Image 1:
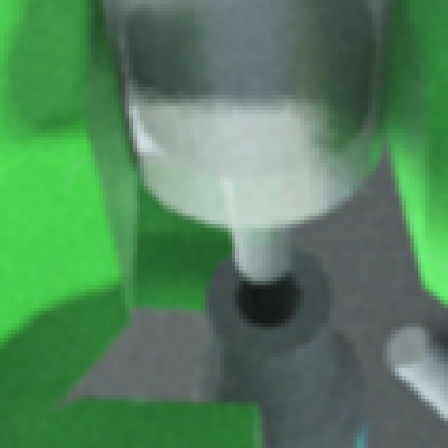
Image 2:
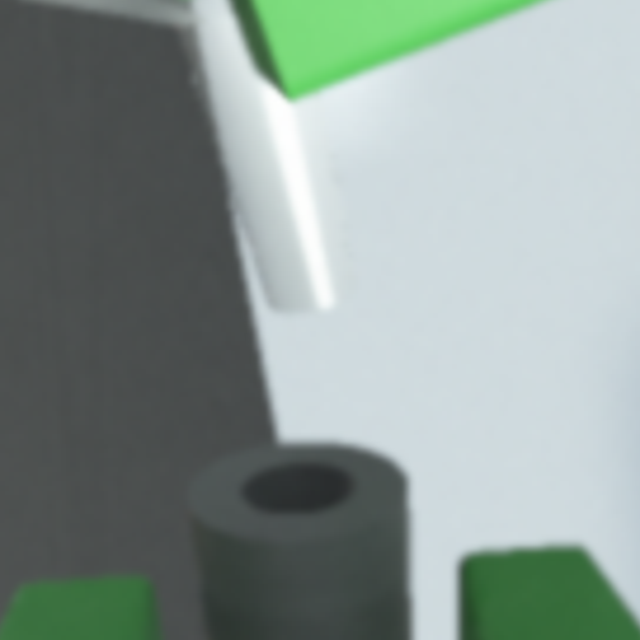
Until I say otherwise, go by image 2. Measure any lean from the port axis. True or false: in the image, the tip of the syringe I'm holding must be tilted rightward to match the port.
False
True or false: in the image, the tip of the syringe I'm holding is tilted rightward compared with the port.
True
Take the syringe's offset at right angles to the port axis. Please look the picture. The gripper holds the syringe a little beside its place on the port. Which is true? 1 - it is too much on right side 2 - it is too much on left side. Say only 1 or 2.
1
